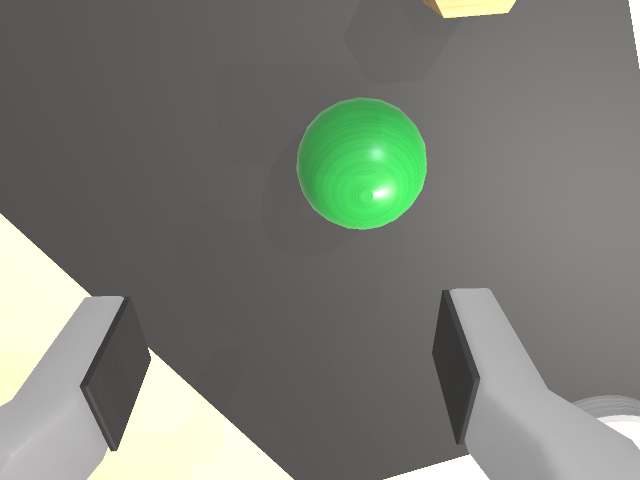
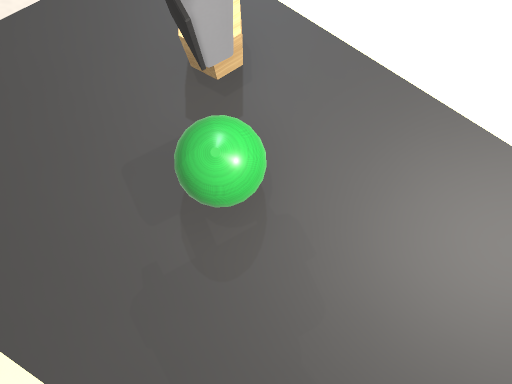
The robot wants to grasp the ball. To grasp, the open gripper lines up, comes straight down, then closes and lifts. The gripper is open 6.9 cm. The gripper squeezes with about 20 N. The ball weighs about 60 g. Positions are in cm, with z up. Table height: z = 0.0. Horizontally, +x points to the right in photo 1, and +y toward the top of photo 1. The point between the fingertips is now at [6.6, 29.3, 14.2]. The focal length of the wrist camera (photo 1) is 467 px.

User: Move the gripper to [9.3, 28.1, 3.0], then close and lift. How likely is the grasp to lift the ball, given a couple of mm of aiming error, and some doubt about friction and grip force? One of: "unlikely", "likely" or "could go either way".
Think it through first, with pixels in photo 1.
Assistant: Open fingertips: [285, 166] and [439, 163]
Their height above the table: 3.0 cm
Way in: clear.
The fingers overlap it by 2.8 cm from their tips.
Width at the pads: 5.7 cm
Once gripped, the pads press on it about 10° from head-on.
Weight: about 60 g
Center of mass: [361, 164], 0.1 cm horizontally from the middle of where it's gripped
The pads can hold that.
Answer: likely
